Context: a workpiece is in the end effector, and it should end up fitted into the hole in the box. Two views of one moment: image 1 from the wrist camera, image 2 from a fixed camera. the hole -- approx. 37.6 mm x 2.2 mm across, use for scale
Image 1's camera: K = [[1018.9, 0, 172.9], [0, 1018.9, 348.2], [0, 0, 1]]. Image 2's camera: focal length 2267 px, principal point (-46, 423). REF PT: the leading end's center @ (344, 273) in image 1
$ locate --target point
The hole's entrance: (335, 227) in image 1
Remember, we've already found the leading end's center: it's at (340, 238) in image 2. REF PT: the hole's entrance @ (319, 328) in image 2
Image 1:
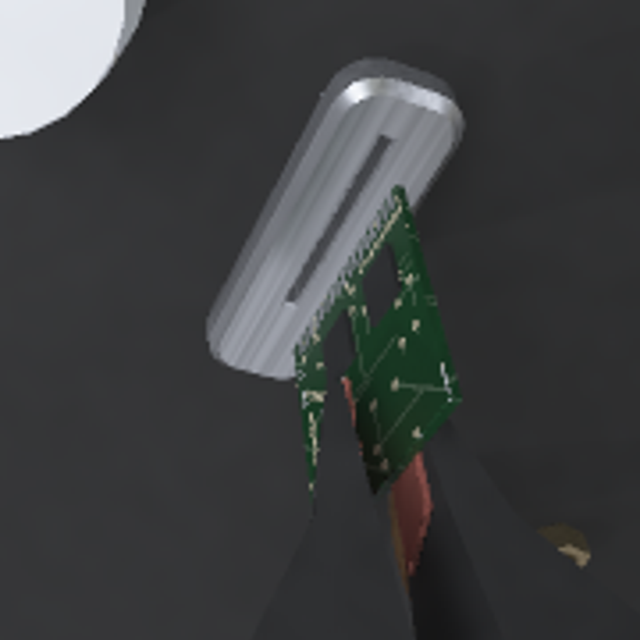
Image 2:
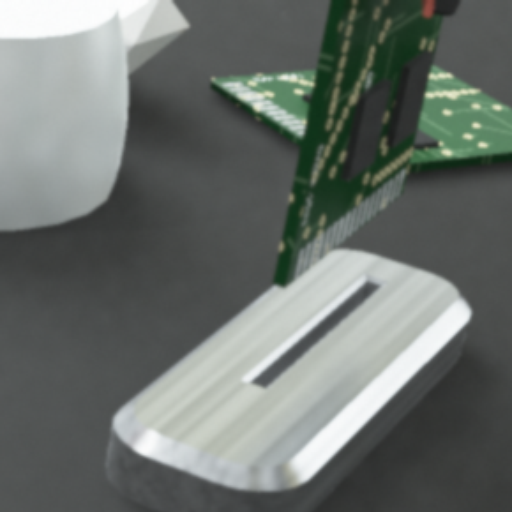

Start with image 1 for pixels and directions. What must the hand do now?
It's lined up and straight, so slide it straight in.

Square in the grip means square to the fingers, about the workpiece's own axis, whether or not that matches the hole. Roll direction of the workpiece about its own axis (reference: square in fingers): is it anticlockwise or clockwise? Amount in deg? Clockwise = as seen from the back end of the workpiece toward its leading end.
20.7° clockwise
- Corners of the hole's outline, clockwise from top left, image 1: (381, 136), (393, 140), (295, 305), (284, 302)
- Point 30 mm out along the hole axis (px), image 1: (357, 349)
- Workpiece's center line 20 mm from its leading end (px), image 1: (360, 359)
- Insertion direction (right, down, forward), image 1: [0.00, -0.70, 0.72]
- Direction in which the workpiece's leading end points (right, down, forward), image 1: [0.00, -0.70, 0.72]
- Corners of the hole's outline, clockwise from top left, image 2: (247, 379), (367, 276), (383, 281), (264, 386)
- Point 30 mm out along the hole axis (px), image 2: (370, 92)
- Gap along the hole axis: 12 mm
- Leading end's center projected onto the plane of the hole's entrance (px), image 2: (320, 329)
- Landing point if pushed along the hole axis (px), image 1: (336, 228)
